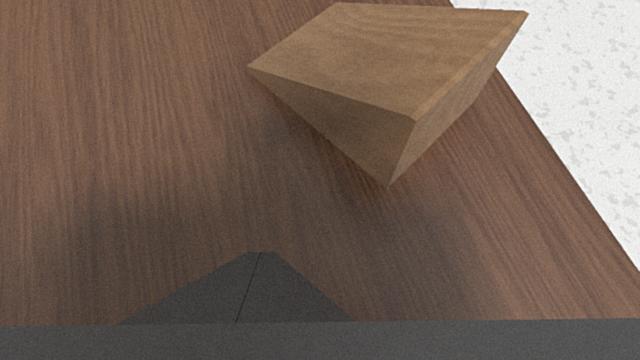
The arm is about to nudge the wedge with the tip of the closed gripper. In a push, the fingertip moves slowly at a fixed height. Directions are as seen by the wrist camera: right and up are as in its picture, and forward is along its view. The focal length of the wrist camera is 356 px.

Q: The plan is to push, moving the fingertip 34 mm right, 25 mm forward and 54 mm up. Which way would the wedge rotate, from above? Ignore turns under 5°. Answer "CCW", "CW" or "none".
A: none
